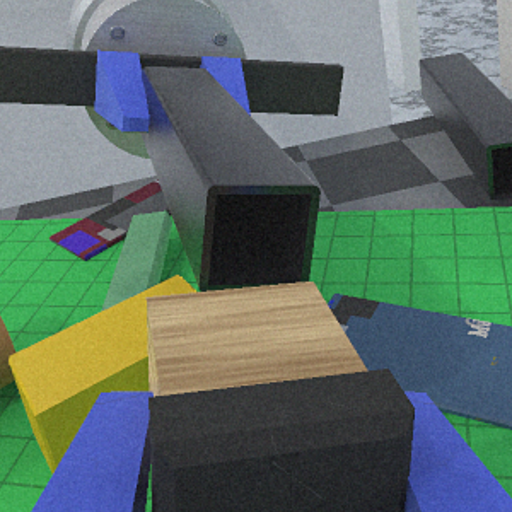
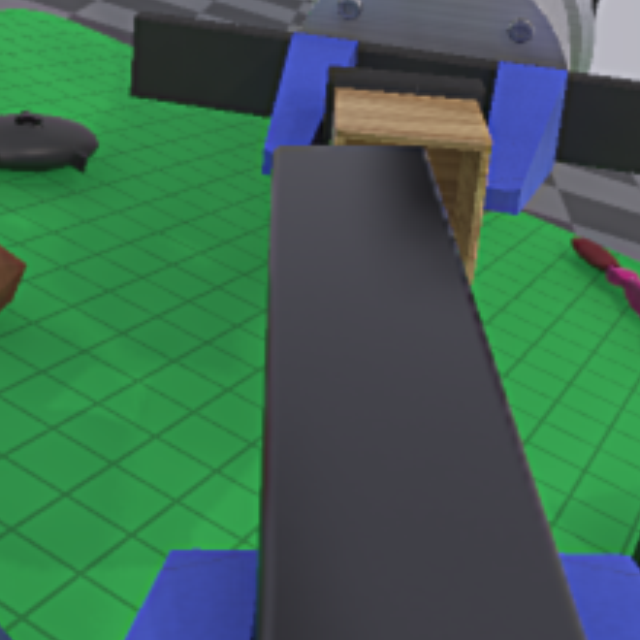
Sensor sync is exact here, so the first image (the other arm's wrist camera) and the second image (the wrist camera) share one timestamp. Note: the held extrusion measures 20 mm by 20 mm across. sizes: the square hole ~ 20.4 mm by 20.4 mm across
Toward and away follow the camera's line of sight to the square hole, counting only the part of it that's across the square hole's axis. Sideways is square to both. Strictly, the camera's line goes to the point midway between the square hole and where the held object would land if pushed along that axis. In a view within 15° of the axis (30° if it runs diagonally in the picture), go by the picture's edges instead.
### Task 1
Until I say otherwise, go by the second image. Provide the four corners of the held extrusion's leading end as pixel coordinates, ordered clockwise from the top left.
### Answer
[271, 145], [427, 144], [423, 287], [272, 288]
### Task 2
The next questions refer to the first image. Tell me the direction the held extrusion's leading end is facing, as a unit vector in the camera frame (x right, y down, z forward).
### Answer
[0.22, 0.25, -0.94]
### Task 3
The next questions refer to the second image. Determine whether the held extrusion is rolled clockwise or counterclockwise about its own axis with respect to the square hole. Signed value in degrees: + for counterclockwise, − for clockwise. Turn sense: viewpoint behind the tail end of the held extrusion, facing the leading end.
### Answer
5
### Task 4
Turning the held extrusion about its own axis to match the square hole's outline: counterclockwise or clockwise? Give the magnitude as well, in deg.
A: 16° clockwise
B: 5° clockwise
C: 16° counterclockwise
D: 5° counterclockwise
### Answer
B
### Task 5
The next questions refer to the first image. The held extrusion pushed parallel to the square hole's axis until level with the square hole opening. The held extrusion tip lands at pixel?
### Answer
[297, 310]
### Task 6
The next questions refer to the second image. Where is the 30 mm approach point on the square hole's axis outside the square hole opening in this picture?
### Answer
[419, 299]
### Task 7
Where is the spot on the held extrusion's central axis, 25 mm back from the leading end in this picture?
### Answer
[360, 306]
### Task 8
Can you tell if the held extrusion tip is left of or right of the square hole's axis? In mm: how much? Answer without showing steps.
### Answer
left, 8 mm
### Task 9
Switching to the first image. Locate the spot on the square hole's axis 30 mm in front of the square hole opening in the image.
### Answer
[198, 261]
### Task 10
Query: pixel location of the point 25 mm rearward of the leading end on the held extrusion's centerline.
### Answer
[226, 186]
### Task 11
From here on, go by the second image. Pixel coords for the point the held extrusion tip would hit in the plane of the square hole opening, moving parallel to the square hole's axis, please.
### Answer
[347, 158]
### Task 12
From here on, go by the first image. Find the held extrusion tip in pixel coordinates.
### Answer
[259, 239]
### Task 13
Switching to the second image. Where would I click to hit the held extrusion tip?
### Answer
[348, 217]
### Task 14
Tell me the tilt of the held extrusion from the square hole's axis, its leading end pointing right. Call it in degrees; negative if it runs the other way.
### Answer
-2
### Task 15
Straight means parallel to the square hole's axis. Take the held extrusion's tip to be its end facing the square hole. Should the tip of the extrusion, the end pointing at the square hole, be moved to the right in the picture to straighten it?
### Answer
Yes
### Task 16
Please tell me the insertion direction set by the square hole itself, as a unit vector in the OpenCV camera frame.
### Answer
[0.01, -0.26, 0.97]
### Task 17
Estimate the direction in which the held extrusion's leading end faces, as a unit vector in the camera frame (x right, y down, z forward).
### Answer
[-0.03, -0.26, 0.96]
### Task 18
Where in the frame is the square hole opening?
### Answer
[405, 208]
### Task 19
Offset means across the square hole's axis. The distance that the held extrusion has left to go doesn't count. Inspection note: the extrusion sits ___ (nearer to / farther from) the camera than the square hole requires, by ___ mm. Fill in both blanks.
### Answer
Nearer to, 9 mm
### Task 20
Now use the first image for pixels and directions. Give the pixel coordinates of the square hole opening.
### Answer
[230, 361]
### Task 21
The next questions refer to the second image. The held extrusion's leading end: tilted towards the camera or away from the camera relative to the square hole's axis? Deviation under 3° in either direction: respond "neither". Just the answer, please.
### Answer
neither
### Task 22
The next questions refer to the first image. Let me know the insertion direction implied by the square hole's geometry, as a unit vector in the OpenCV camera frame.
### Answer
[0.18, 0.25, -0.95]
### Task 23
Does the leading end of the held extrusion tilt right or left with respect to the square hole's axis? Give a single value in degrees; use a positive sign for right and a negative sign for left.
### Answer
2
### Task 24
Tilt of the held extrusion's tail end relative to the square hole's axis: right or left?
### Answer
left
